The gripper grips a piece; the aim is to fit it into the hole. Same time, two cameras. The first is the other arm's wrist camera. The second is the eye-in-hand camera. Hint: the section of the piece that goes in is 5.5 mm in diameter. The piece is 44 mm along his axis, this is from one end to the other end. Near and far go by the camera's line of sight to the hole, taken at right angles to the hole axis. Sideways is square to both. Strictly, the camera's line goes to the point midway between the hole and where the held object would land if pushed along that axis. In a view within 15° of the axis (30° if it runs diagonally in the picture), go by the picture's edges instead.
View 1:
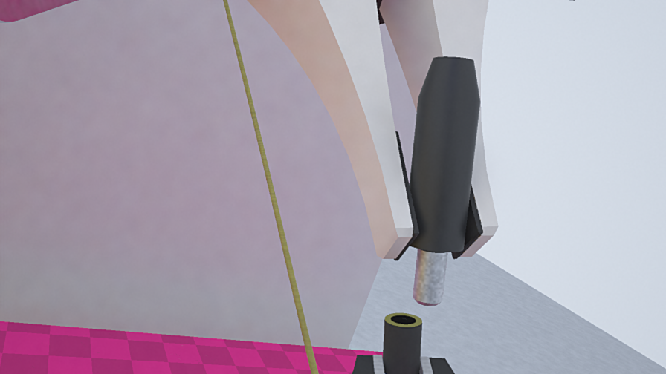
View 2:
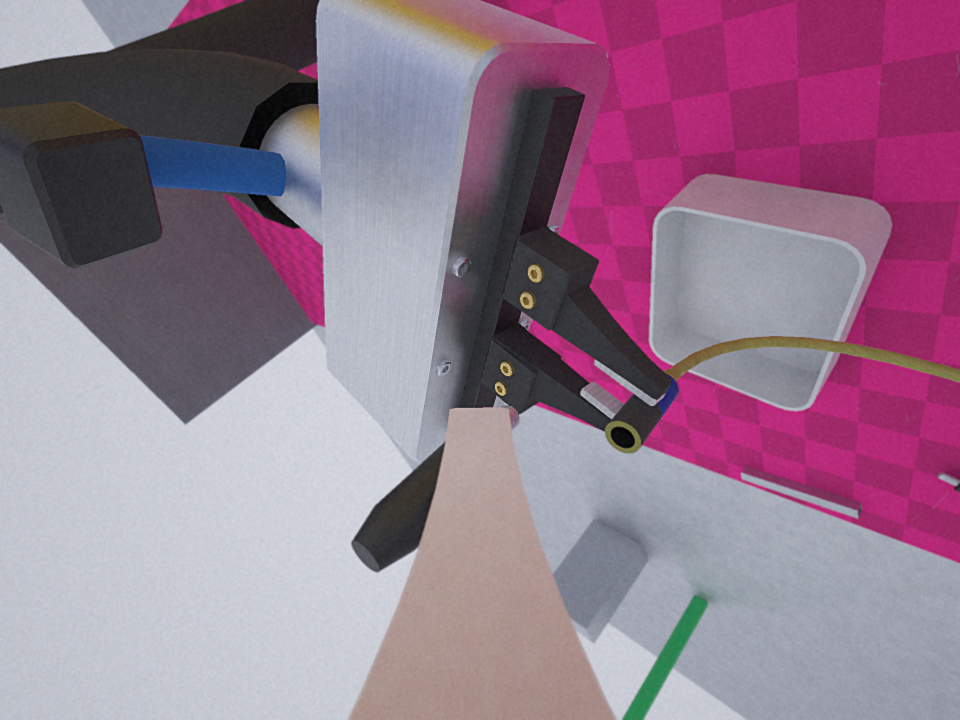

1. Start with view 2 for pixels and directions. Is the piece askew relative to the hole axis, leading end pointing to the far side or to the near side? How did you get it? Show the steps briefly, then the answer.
If it were straight, the piece would be seen about 50° from end-on
It's seen about 52° from end-on
Its rear end leans 52 - 50 = 2° to the far side, so its leading end points to the near side
Final answer: near side
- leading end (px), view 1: (427, 302)
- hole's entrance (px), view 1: (403, 319)
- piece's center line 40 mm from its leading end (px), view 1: (450, 85)
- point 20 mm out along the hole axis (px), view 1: (407, 235)
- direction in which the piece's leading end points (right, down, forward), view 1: [-0.08, 0.99, 0.12]
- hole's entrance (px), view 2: (622, 437)
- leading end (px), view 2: (511, 413)
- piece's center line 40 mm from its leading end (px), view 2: (383, 538)
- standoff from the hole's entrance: 12.2 mm
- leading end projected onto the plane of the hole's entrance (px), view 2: (540, 387)
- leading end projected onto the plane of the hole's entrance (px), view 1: (423, 364)
